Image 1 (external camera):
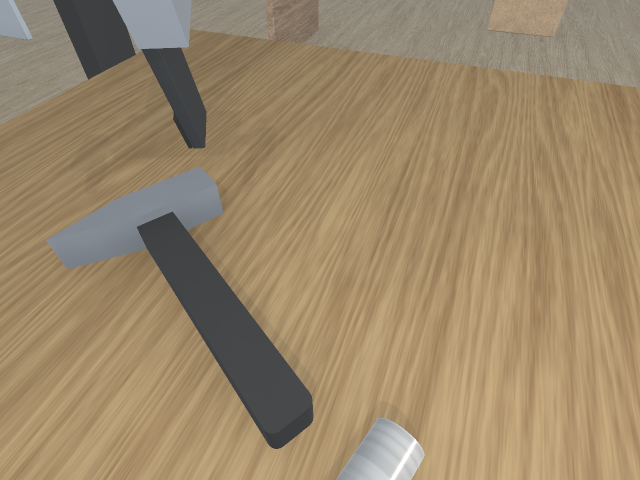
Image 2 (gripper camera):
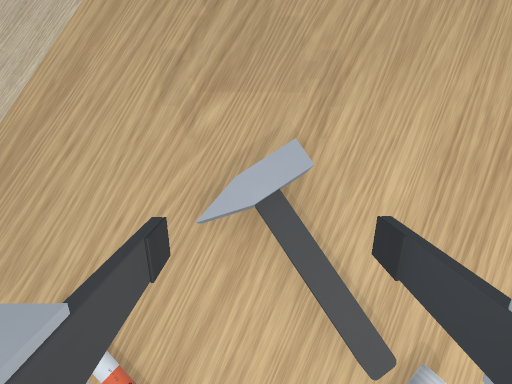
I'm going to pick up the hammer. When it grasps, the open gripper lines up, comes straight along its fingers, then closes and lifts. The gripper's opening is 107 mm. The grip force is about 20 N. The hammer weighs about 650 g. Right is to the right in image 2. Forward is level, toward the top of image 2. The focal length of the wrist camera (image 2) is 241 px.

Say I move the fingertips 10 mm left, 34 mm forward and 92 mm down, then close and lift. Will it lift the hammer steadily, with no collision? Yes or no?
No

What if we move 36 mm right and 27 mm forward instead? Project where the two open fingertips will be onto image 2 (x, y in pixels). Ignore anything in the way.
[239, 184] and [436, 184]

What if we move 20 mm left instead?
[130, 236] and [336, 235]

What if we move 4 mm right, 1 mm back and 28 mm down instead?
[189, 236] and [357, 235]
